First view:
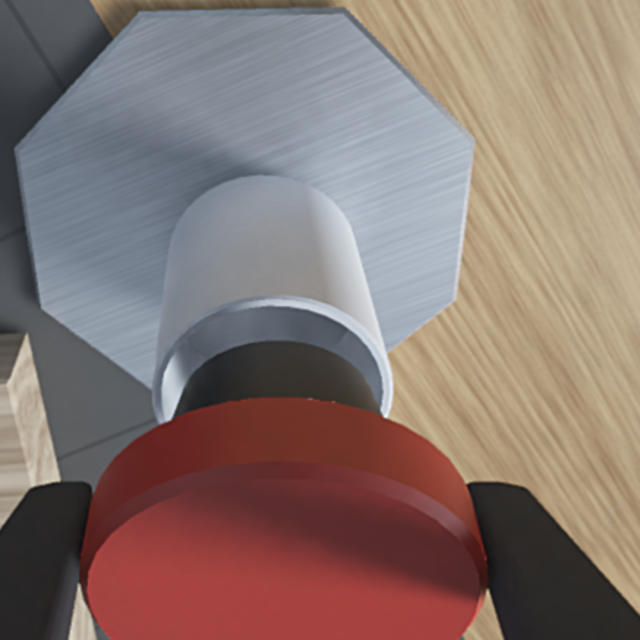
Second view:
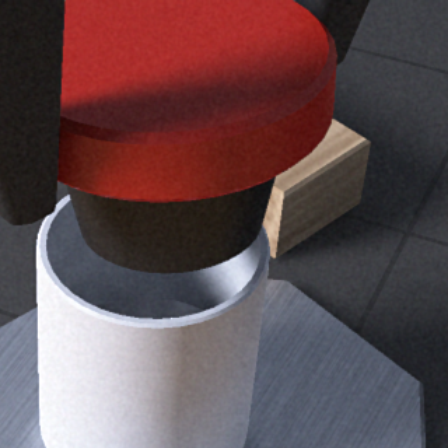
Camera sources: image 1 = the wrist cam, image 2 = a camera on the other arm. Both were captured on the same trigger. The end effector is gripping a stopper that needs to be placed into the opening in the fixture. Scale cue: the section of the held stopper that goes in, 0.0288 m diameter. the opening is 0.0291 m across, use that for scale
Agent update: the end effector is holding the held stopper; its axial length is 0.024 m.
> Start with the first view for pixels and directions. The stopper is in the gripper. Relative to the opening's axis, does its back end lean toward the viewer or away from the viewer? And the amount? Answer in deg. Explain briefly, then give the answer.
Leading end at (276, 411)
20 mm back along its center line: (280, 562)
If it were straight, that would be at (287, 545)
The difference has a component of 18.2 px away from the viewer
At about 6.91 px/mm, that's 18.2 / 6.91 = 2.6 mm
Its back end leans asin(2.6 / 20) = 7° that way, so its leading end points toward the viewer
Final answer: away, 7°
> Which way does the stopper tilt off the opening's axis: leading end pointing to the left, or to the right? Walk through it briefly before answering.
Leading end at (276, 411)
20 mm back along its center line: (280, 562)
If it were straight, that would be at (287, 545)
The difference has a component of 7.8 px to the left
At about 9.83 px/mm, that's 7.8 / 9.83 = 0.8 mm
Its back end leans asin(0.8 / 20) = 2° that way, so its leading end points to the right
Final answer: right
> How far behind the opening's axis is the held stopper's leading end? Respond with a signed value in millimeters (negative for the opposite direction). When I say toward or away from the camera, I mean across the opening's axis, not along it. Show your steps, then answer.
The first view: leading end at (276, 411), opening at (272, 398)
The second view: leading end at (170, 220), opening at (153, 244)
Let g be the gap along the axis, d the offset away from the first view's camera, and s the offset to the right in the first view
s ≈ 0.4 mm
In the first view it looks 1.6 mm out along the axis: 0.64 g + 0.77 d = 1.6
In the second view it looks 2.2 mm across the axis (right is positive): -0.72 d - 0.69 s = 2.2
Solving: g = 6.6 mm, d = -3.4 mm
Final answer: -3.4
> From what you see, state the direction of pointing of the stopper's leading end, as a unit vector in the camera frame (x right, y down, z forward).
[0.03, -0.57, 0.82]
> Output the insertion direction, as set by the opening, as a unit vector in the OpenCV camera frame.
[0.00, -0.45, 0.89]
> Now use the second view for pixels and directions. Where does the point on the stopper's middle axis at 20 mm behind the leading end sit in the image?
(168, 81)
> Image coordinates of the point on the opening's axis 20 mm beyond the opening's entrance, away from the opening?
(159, 122)
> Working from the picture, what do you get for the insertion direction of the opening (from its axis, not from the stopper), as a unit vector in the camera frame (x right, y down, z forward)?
[0.02, 0.62, 0.78]
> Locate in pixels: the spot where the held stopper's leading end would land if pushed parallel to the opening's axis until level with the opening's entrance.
(168, 257)
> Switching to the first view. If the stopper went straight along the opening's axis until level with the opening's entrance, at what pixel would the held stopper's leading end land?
(274, 377)
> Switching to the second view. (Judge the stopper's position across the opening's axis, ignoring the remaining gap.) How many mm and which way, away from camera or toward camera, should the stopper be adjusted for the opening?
2.6 mm away from the camera.
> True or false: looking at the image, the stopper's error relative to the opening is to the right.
True
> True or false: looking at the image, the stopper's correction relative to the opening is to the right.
False
